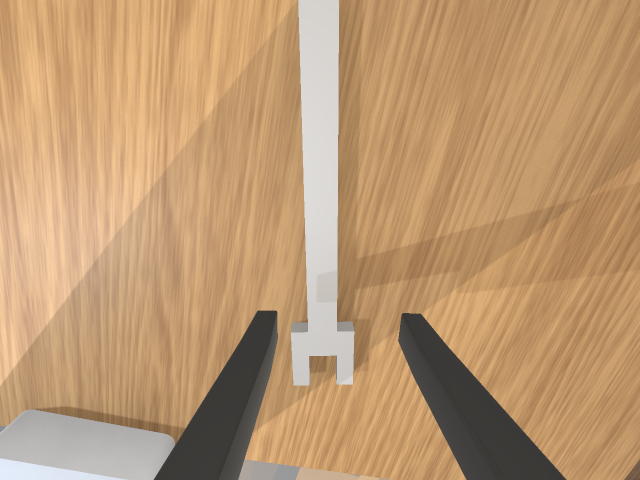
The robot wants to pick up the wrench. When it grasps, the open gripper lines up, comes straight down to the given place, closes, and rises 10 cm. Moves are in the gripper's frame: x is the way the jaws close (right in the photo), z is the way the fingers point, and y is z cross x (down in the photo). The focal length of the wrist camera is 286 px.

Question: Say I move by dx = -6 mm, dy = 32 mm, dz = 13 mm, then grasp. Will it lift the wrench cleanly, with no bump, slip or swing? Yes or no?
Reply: No
